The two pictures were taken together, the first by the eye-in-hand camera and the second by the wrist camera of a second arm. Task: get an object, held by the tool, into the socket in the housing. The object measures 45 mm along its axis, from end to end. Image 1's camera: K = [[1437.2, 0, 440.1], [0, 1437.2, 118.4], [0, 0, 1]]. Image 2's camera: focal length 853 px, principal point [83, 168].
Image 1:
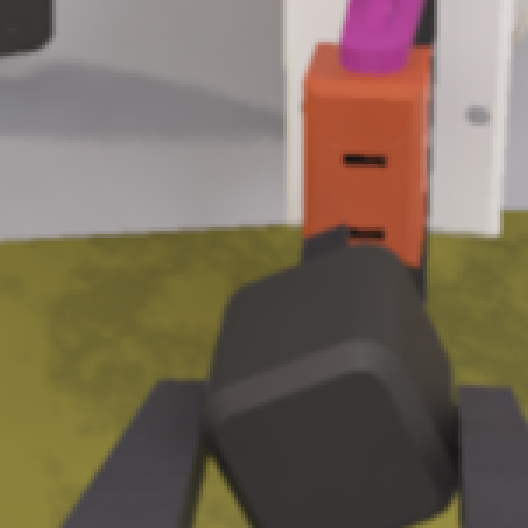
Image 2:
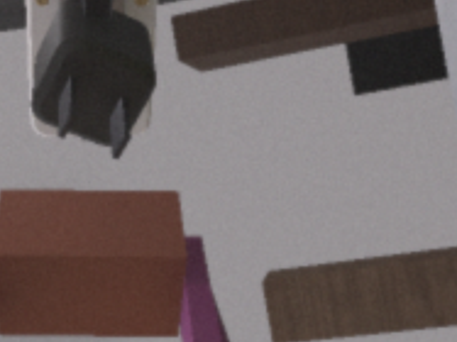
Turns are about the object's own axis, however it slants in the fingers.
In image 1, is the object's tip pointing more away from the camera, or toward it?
away
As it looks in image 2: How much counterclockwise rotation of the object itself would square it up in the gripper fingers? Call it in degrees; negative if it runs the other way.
24.4
